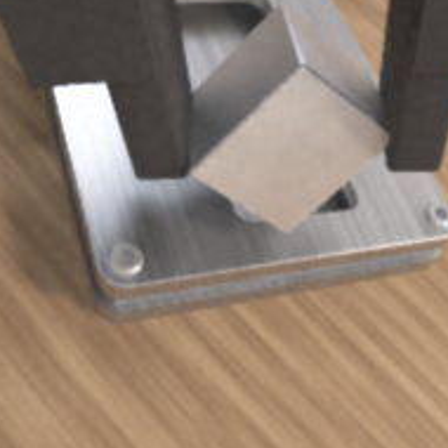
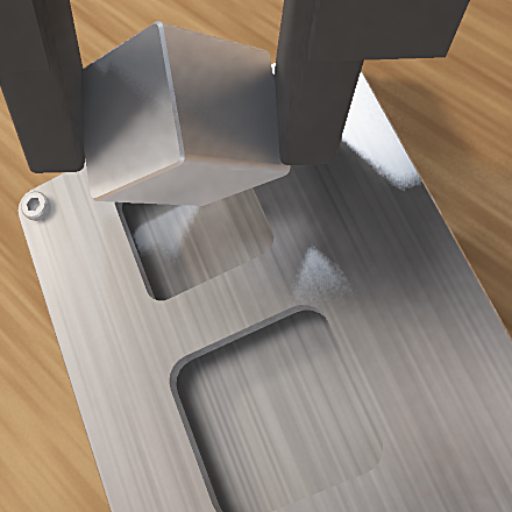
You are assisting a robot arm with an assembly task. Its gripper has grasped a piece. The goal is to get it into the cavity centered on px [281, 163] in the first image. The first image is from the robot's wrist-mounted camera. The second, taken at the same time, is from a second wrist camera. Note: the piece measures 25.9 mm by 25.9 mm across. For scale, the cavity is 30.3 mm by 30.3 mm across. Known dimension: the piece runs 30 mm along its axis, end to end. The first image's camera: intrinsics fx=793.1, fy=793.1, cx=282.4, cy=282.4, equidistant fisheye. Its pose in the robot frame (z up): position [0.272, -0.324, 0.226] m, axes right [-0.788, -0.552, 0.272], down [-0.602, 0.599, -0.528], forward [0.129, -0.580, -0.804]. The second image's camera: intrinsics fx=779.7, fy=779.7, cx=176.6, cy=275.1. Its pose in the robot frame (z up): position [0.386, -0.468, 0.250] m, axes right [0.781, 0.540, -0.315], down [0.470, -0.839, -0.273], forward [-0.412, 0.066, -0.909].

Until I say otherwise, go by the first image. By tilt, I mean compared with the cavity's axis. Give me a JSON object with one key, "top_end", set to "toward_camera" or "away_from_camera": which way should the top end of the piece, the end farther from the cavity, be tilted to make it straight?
{"top_end": "toward_camera"}
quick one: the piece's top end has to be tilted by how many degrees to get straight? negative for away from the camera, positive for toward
+22°
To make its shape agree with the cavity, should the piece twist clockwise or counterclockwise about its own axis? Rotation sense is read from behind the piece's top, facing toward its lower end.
Counterclockwise
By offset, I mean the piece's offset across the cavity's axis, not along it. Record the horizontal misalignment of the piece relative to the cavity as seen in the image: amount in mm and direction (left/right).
9.1 mm left
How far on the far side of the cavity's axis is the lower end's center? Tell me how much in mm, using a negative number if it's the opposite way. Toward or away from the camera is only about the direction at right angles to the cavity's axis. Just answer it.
-16.4
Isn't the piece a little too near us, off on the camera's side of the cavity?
Yes
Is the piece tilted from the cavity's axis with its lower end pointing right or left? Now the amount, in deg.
Left, 23°
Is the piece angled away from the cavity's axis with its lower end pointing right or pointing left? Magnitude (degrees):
Left, 23°
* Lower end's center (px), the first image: [234, 166]
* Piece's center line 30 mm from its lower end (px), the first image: [339, 67]
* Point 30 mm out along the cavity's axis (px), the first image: [321, 67]
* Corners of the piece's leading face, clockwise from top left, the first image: [184, 102], [270, 159], [287, 233], [191, 175]
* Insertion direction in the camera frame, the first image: [-0.27, 0.53, 0.80]
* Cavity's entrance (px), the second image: [190, 217]
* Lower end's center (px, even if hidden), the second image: [233, 131]
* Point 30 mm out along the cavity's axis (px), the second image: [142, 162]
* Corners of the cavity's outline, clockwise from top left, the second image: [110, 192], [227, 132], [279, 246], [152, 306]
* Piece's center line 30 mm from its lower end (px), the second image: [123, 115]
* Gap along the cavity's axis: 11.0 mm
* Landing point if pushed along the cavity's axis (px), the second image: [245, 153]
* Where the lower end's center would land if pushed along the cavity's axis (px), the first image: [222, 199]
